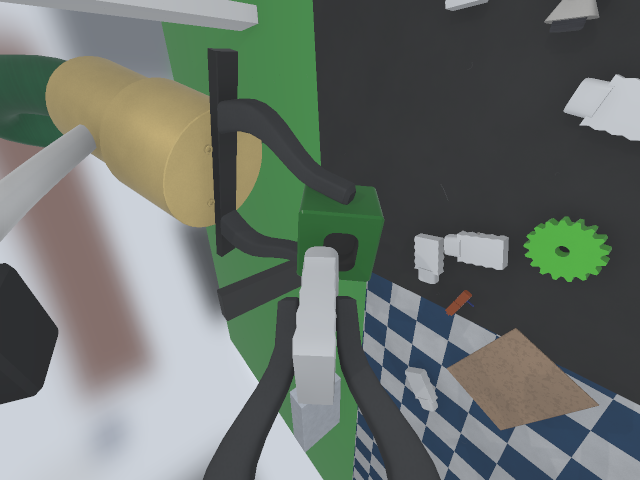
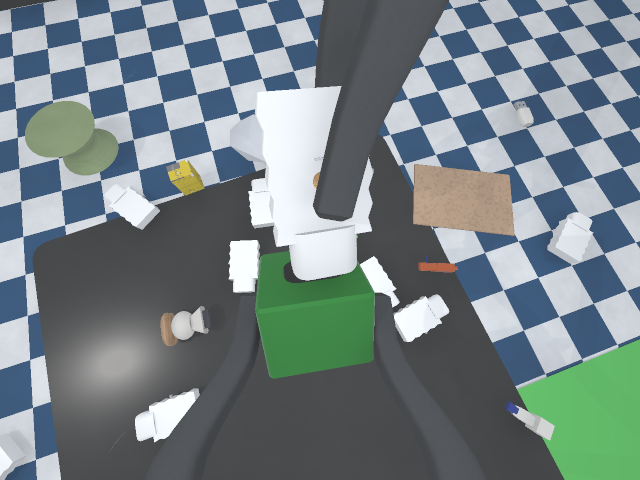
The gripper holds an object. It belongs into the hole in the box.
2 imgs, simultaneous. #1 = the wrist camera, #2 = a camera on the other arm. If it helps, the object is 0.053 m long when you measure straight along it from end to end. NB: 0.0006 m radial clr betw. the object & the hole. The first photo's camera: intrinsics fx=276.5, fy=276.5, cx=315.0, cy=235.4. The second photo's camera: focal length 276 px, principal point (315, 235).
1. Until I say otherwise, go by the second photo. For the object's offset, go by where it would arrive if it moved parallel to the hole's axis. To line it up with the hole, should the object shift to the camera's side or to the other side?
the other side

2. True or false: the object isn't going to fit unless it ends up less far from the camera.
False

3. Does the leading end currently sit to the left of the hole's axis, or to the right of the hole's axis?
Right

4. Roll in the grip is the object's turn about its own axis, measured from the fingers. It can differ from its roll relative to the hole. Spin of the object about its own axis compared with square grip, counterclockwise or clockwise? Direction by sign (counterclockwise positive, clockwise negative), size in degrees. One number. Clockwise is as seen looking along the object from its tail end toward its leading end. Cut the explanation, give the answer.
0.1

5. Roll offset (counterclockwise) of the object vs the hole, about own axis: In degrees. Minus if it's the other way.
4.7

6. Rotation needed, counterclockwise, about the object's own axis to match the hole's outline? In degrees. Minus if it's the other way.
-4.7

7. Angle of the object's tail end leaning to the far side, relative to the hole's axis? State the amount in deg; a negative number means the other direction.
0.0
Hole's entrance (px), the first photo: (339, 253)
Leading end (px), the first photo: (321, 264)
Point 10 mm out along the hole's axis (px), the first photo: (339, 267)
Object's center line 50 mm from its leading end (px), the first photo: (315, 371)
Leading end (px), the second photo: (323, 265)
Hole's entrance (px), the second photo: (313, 268)
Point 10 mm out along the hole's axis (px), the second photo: (311, 245)
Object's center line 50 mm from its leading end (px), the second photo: (312, 103)
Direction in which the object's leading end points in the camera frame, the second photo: [0.07, 0.90, 0.43]
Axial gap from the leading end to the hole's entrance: 6 mm
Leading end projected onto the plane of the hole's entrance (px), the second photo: (324, 279)
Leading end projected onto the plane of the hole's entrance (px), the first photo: (322, 256)
